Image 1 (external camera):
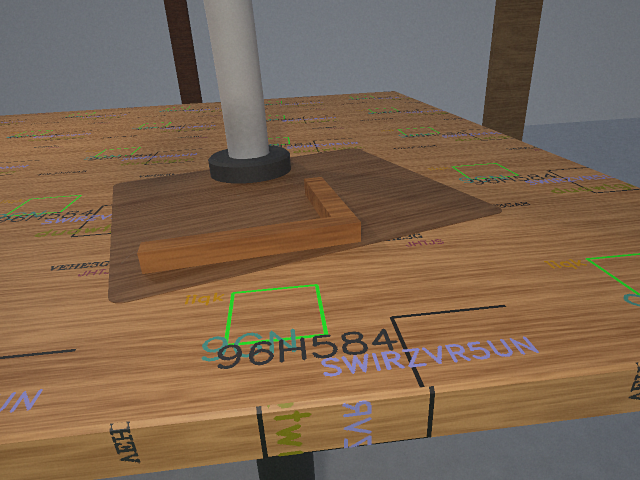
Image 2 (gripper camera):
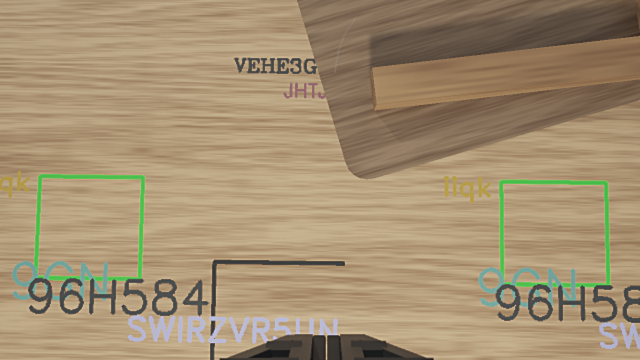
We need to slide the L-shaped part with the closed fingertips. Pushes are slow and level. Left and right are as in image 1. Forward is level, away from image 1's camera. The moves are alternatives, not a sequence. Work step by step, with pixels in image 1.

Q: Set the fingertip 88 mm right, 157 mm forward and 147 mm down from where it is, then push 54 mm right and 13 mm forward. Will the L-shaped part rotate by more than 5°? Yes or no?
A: Center of mass: [286, 224]
Path: [270, 213] to [337, 204]
Looking along the push, its line passes 26 mm left of the center of mass.
Pushing on the left turns it clockwise.
Answer: Yes

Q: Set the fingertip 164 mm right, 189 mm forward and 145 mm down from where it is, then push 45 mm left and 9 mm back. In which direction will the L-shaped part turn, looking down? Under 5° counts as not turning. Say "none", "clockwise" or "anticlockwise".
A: Center of mass: [286, 224]
Path: [362, 193] to [309, 199]
Looking along the push, its line passes 42 mm right of the center of mass.
Pushing on the right turns it counterclockwise.
Answer: anticlockwise

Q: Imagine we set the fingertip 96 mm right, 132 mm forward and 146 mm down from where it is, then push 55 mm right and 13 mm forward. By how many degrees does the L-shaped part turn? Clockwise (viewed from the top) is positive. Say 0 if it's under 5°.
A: Center of mass: [286, 224]
Path: [277, 224] to [349, 214]
The line of the push goes through the center of mass.
That leaves almost no lever to turn it.
Answer: 0

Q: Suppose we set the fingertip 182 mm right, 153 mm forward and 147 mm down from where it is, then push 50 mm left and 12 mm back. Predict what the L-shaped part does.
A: Center of mass: [286, 224]
Path: [388, 209] to [324, 218]
The line of the push goes through the center of mass.
That leaves almost no lever to turn it.
Answer: It slides along with almost no turn.

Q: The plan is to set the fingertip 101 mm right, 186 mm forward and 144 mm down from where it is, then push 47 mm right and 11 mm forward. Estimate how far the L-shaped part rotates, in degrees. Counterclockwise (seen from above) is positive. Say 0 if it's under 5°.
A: Center of mass: [286, 224]
Path: [288, 197] to [343, 190]
Looking along the push, its line passes 51 mm left of the center of mass.
Pushing on the left turns it clockwise.
Answer: -17

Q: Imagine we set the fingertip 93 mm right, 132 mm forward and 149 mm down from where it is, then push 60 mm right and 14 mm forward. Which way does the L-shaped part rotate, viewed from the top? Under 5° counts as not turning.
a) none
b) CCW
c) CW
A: Center of mass: [286, 224]
Path: [273, 227] to [353, 217]
The line of the push goes through the center of mass.
That leaves almost no lever to turn it.
Answer: a
